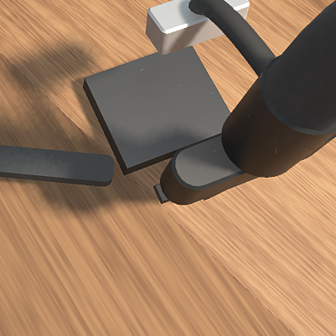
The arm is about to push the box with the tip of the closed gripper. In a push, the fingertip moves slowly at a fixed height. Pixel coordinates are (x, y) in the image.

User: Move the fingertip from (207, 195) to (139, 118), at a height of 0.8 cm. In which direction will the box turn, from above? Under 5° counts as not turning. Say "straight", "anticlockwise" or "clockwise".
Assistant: clockwise
